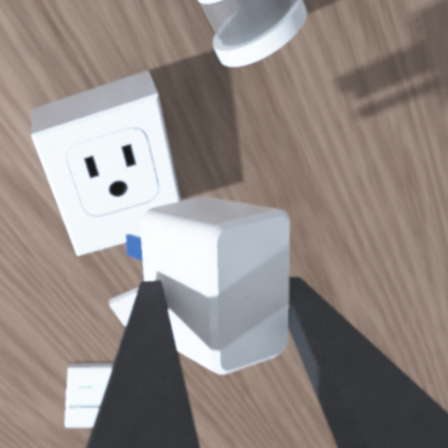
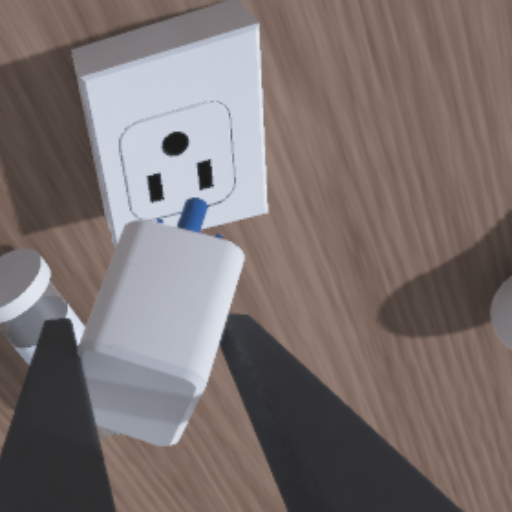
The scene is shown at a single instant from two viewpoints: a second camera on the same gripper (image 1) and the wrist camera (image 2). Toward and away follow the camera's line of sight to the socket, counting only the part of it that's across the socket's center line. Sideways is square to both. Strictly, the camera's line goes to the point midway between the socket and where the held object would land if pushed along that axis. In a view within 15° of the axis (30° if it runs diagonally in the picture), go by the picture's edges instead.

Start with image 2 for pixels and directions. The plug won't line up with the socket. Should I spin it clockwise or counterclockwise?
Spin it 16° counterclockwise.
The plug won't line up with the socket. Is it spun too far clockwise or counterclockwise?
It's spun 16° too far clockwise.
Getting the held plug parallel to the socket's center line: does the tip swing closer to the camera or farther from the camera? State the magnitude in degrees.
farther, 9 degrees
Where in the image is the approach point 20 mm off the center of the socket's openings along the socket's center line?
[196, 203]
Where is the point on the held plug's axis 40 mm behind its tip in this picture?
[137, 379]
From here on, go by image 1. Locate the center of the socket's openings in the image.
[113, 174]
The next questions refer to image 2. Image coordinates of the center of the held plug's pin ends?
[191, 220]
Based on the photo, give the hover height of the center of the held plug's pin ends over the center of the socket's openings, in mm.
38 mm
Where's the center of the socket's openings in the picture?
[177, 164]
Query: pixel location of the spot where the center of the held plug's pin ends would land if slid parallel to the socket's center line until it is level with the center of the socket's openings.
[157, 143]
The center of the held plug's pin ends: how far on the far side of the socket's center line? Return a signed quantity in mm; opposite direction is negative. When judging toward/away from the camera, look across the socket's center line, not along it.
-8
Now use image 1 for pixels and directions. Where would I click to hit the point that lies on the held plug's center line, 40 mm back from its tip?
[238, 289]
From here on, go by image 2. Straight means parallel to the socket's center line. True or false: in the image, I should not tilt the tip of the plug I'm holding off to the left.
False
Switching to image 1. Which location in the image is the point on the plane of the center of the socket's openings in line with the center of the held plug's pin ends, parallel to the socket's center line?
[131, 189]
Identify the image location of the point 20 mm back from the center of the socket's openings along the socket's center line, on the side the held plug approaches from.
[120, 207]
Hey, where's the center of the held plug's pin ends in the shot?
[147, 256]
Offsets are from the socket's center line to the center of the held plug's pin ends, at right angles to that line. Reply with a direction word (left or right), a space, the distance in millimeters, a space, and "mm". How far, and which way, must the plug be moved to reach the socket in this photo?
left 5 mm
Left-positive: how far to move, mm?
5 mm
